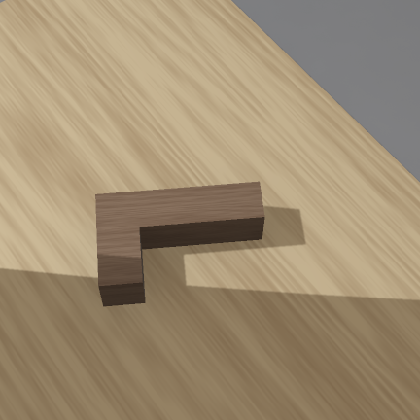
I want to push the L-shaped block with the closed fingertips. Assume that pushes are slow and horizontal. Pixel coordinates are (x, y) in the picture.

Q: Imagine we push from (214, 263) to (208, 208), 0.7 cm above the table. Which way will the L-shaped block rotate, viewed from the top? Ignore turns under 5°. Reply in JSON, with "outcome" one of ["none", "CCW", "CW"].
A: {"outcome": "CCW"}
